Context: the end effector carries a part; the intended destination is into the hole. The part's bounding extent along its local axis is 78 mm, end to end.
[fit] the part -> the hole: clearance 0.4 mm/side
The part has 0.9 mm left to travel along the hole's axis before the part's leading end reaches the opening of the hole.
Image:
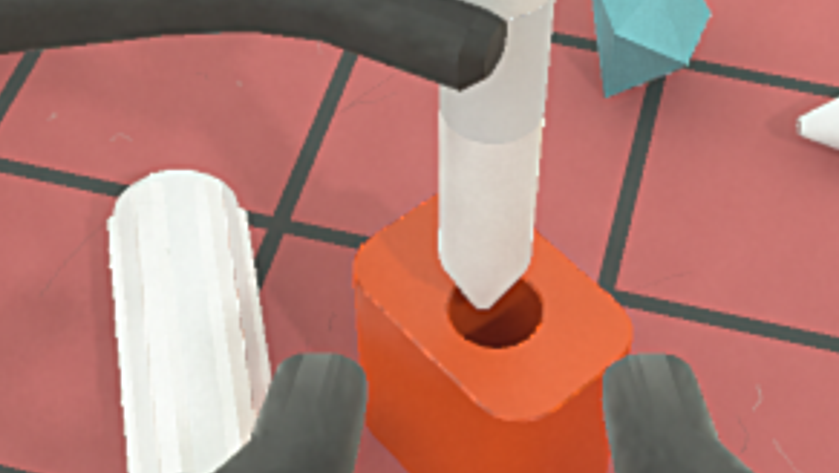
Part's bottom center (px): [482, 299]
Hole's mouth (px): [495, 307]
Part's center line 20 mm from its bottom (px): [487, 206]
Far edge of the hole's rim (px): [497, 270]
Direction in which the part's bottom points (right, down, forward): [-0.03, 0.59, 0.80]
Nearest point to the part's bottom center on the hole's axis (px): [495, 304]
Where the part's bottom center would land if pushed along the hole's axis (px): [482, 303]
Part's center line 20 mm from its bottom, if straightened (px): [487, 206]
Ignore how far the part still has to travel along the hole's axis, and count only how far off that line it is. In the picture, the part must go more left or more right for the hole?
More right
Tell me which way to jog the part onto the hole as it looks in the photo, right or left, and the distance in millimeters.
Right, 1.8 millimeters
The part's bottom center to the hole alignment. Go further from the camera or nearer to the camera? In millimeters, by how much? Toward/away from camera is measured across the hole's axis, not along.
0.6 mm nearer
